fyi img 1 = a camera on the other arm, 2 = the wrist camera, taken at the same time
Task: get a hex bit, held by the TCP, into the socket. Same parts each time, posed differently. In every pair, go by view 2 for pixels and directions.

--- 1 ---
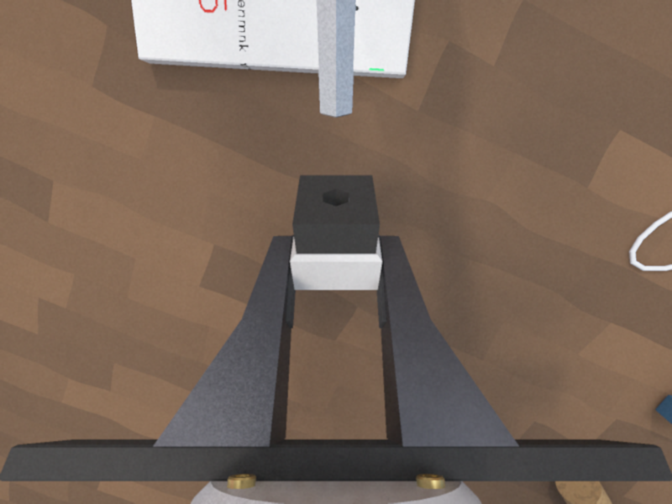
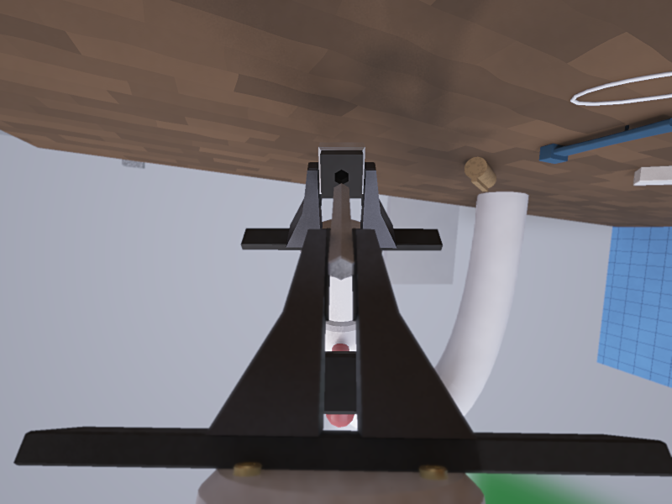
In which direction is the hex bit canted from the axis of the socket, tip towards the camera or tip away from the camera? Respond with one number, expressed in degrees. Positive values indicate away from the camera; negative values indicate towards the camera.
0.0

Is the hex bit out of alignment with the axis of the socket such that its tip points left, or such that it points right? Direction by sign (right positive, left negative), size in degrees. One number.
0.0

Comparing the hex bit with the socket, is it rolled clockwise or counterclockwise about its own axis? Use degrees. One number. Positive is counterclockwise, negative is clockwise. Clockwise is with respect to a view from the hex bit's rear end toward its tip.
0.0

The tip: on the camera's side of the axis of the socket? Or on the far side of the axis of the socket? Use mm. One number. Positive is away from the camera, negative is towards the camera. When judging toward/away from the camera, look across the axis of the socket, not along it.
0.0

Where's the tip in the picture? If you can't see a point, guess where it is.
[341, 191]

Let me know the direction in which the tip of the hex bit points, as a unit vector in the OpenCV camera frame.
[0.02, -0.50, 0.87]

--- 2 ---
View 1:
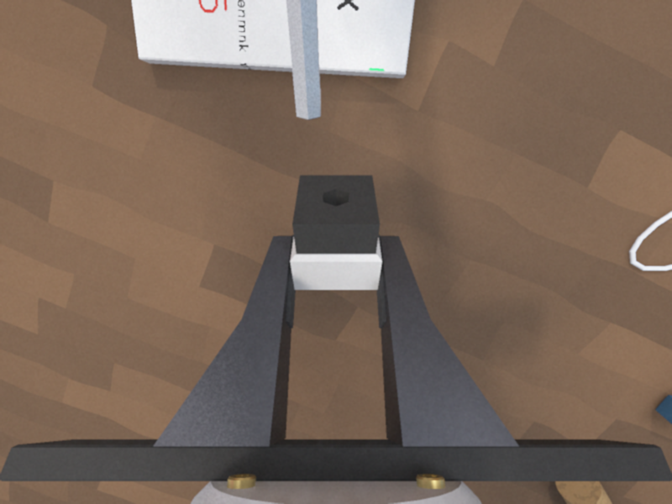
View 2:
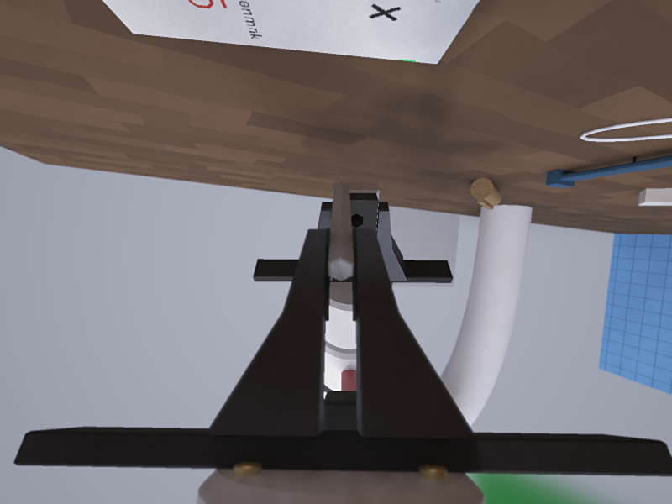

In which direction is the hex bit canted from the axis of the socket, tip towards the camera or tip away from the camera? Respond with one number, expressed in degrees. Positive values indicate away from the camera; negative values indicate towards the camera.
-1.1

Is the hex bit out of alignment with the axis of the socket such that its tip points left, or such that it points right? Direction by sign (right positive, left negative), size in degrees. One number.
0.1

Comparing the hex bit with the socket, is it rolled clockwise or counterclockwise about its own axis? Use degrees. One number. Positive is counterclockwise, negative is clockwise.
0.0

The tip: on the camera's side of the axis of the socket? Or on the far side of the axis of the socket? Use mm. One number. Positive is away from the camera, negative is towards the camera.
-20.5

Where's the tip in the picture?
[341, 189]

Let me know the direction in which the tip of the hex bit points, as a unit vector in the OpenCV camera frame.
[0.02, -0.52, 0.86]

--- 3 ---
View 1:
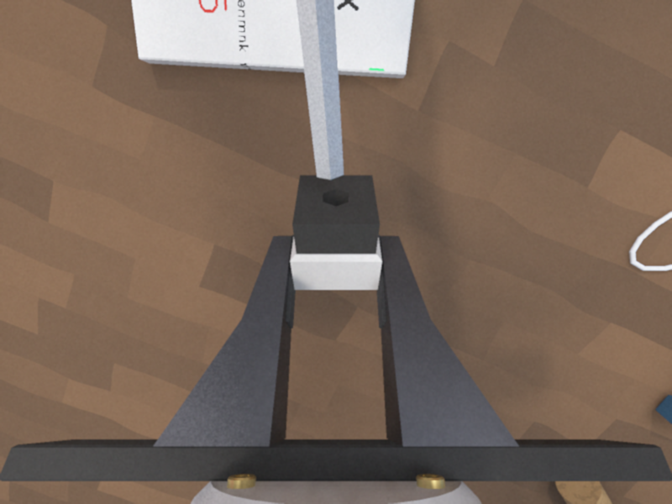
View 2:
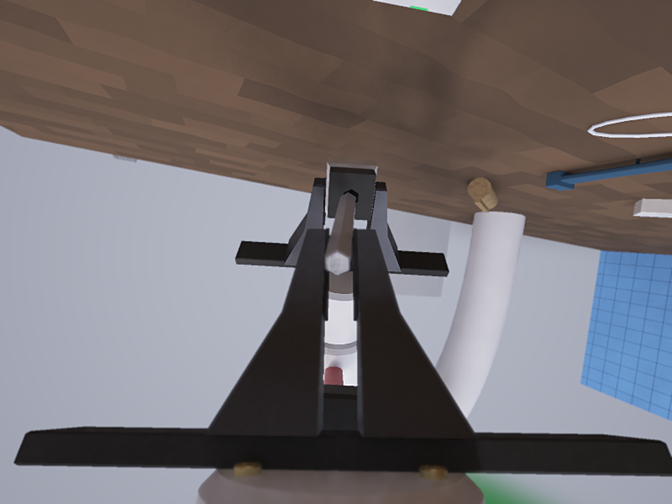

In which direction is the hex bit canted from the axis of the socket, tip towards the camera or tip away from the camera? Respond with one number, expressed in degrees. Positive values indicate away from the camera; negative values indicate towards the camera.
4.4

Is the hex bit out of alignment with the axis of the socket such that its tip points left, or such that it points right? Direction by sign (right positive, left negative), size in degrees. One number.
3.2

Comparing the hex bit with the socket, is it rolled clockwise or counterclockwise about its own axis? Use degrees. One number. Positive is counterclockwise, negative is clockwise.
3.7

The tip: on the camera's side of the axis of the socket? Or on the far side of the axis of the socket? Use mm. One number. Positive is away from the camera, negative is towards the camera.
-0.8

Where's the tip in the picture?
[348, 200]

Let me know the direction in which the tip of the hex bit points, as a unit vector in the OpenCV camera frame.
[0.08, -0.42, 0.91]

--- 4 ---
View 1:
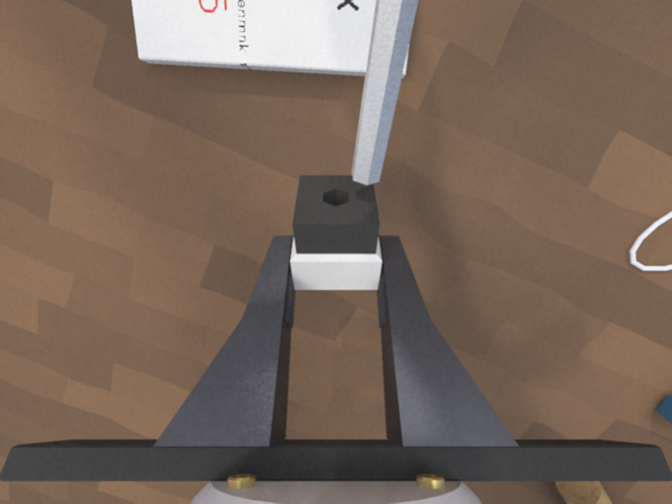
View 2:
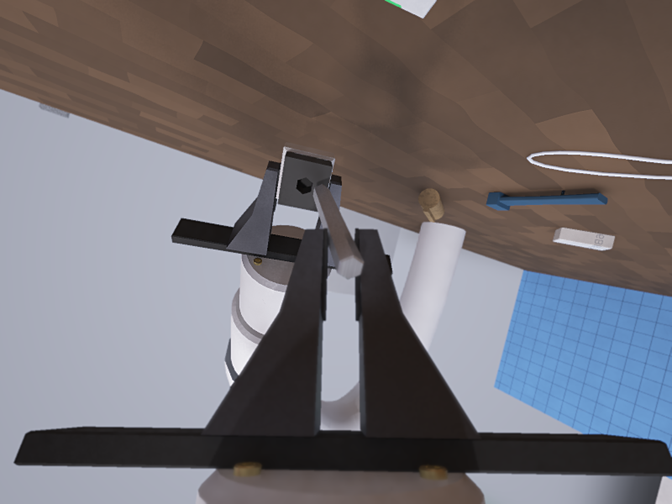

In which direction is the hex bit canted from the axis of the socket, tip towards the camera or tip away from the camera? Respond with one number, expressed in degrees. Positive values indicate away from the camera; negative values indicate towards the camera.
0.2

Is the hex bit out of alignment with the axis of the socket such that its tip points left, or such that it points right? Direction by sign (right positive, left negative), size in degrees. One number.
-5.5

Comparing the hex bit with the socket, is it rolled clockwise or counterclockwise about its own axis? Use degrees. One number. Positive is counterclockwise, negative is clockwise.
3.4

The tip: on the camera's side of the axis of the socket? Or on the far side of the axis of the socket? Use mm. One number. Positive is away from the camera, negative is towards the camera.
1.1

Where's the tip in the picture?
[320, 192]

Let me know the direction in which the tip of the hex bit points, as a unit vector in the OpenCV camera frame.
[-0.17, -0.49, 0.86]

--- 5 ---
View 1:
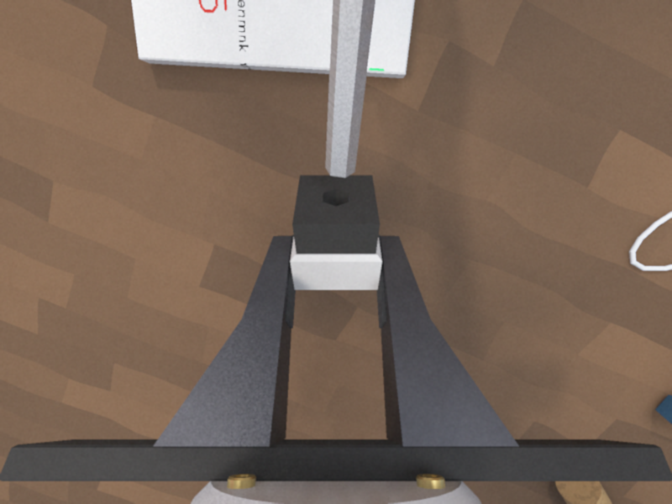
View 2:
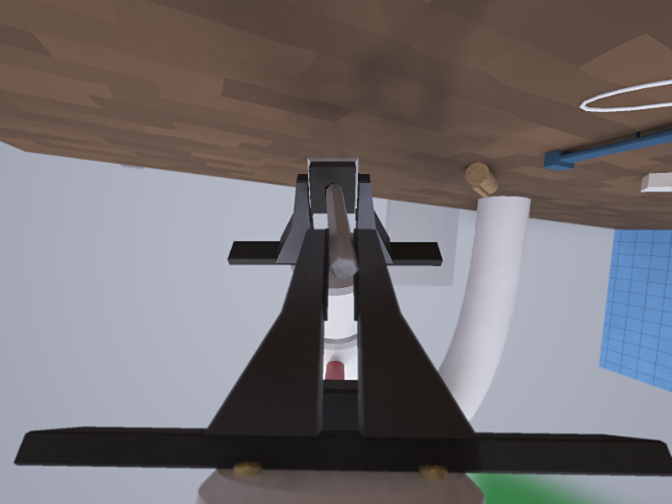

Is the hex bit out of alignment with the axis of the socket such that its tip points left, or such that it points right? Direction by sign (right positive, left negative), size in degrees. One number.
-3.7

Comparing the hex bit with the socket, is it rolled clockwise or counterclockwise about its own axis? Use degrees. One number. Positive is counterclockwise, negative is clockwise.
19.7

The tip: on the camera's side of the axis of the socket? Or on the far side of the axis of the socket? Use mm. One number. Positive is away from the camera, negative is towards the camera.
-2.2

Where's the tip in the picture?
[334, 191]

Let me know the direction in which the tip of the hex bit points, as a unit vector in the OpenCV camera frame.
[-0.05, -0.50, 0.87]
